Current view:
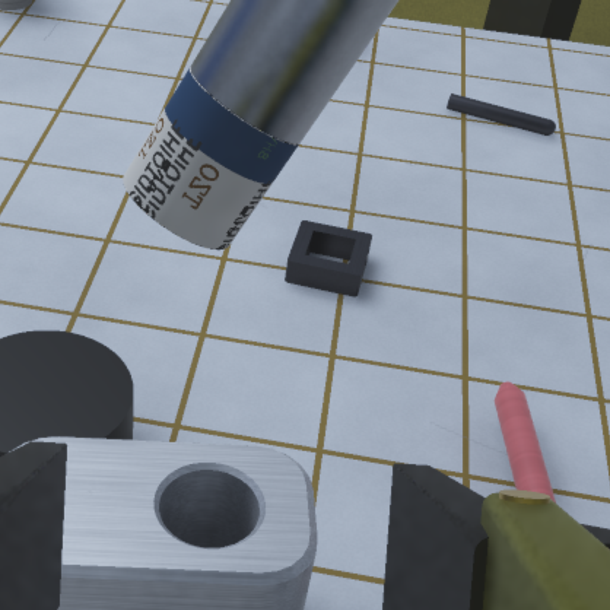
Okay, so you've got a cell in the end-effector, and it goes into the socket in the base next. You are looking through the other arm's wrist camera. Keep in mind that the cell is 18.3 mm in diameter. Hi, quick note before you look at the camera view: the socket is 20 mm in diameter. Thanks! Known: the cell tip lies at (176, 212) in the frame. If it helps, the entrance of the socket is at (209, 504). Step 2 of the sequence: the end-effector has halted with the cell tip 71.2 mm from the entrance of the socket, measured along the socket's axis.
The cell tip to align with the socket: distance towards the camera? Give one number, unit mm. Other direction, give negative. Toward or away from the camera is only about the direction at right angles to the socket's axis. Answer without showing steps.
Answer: -5
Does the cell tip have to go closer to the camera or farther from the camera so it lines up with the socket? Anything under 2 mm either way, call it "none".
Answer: farther
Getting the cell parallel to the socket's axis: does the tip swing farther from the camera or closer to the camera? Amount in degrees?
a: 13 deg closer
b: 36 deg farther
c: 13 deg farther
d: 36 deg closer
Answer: c
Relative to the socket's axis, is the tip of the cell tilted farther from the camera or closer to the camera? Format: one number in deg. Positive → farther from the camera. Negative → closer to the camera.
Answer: -13
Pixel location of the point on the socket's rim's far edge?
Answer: (211, 466)
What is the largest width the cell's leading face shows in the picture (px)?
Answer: 126 px
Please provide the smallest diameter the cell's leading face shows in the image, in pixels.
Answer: 41 px
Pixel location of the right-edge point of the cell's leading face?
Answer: (228, 243)
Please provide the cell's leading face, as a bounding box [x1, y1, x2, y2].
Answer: [121, 173, 228, 251]
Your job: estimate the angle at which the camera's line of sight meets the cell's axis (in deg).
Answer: 71 deg
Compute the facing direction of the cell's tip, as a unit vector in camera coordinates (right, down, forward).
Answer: [-0.53, 0.72, 0.44]
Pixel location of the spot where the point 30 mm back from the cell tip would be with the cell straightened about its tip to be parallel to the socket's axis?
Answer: (185, 10)
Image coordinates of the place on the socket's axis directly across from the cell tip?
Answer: (239, 196)
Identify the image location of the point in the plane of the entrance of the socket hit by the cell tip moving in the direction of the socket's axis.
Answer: (161, 521)
